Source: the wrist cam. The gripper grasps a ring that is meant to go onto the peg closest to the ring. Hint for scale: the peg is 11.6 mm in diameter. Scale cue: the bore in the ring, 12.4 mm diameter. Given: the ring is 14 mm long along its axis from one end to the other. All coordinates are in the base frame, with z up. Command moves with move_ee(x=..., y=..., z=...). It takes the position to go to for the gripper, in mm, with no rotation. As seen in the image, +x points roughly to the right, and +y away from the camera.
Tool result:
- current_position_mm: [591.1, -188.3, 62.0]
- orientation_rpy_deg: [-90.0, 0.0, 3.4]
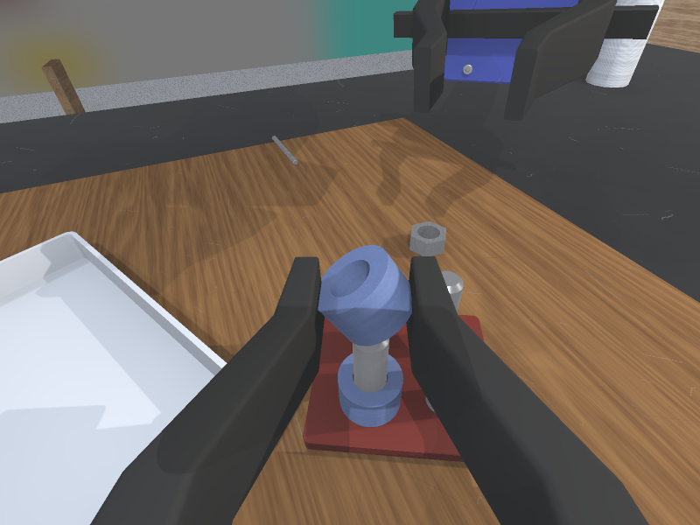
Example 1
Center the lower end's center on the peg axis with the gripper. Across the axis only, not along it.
move_ee(x=588.8, y=-185.7, z=62.0)
